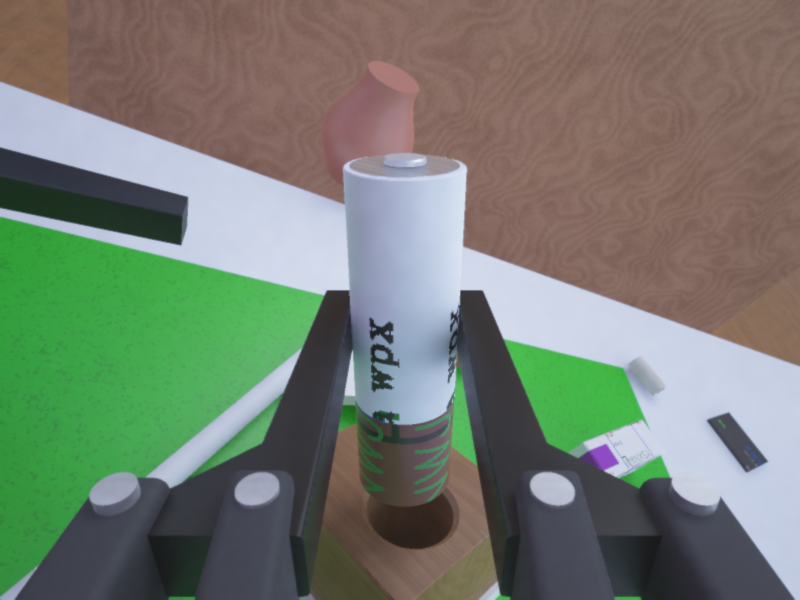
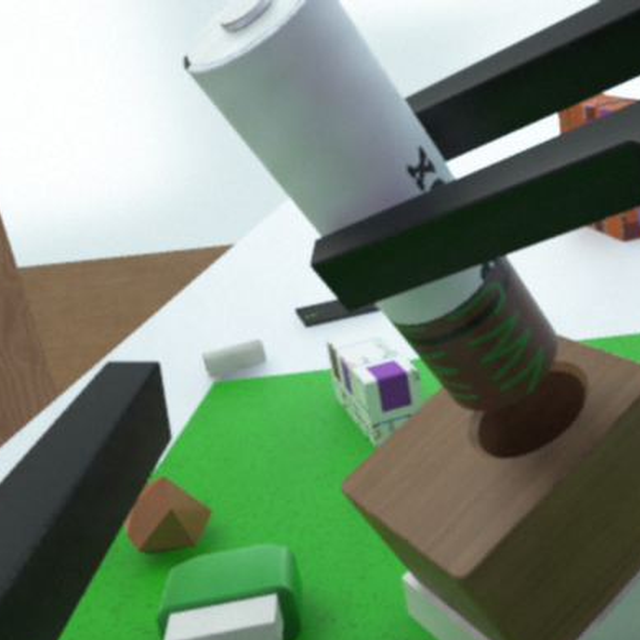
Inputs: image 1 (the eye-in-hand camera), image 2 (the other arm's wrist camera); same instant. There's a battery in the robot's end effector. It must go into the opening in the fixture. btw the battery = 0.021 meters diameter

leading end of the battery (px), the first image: [404, 471]
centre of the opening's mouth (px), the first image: [410, 507]
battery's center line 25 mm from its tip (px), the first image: [404, 382]
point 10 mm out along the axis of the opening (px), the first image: [416, 477]
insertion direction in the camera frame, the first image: [-0.13, 0.89, 0.44]
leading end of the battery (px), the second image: [502, 363]
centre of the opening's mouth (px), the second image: [527, 408]
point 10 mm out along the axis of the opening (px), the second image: [502, 369]
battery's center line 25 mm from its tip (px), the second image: [429, 262]
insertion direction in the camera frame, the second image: [0.47, 0.70, 0.55]
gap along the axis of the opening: 13.4 mm
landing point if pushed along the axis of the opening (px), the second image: [537, 416]
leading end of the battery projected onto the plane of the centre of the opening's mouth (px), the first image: [397, 512]
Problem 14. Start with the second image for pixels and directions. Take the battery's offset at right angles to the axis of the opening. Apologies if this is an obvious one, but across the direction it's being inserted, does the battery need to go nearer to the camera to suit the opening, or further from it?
further
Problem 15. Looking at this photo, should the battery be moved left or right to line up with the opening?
It should be moved left.
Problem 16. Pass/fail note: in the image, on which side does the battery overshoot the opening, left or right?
Right
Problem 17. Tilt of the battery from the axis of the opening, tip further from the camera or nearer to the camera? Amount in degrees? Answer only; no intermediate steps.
7 degrees further
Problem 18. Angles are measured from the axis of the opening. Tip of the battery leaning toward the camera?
No
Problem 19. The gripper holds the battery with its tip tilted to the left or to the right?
The tip is tilted to the right.
